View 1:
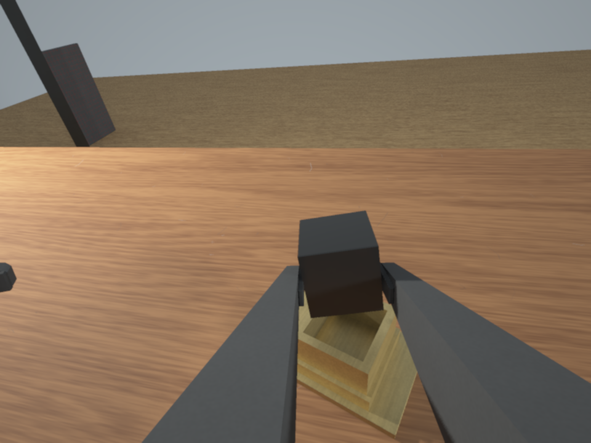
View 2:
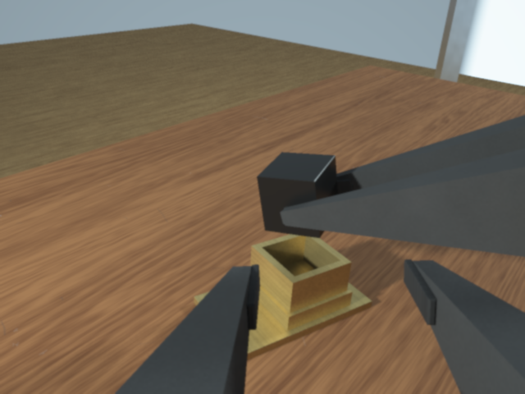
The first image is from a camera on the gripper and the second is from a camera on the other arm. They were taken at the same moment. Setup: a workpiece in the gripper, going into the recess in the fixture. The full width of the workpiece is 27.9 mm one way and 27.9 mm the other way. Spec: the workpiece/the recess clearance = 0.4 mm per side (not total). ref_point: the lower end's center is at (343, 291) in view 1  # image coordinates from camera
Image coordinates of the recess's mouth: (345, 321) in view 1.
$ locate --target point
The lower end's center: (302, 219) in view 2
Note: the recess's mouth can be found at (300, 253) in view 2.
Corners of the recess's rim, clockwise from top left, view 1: (332, 288), (387, 310), (363, 361), (302, 332)
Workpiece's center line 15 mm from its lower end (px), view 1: (339, 261)
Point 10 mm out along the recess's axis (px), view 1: (345, 307)
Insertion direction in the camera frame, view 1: [0.10, 0.80, 0.60]
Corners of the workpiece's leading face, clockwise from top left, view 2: (287, 203), (339, 209), (319, 238), (264, 231)
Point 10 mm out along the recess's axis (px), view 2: (302, 236)
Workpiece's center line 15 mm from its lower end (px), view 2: (299, 192)
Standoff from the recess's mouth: 19.9 mm
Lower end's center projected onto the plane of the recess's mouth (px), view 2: (299, 254)
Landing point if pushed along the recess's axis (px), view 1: (343, 320)
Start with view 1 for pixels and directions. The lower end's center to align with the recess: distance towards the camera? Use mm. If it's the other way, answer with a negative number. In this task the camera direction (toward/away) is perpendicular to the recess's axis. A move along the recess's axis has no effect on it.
0.5
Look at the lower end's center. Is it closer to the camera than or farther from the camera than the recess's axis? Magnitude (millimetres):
0.5 mm farther
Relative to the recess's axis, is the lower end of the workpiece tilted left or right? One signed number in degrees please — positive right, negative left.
6
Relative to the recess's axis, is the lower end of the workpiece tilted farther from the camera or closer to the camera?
Closer
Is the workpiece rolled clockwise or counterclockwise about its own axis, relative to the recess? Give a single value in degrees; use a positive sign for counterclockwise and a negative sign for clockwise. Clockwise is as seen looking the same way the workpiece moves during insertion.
31
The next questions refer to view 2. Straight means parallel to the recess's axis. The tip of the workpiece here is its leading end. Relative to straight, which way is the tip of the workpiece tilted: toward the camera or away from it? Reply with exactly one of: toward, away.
away
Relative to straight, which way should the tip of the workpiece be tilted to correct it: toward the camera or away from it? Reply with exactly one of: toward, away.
toward
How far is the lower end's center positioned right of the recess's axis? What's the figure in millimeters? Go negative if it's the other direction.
-0.8
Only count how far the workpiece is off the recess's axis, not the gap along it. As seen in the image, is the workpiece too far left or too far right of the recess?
Too far left
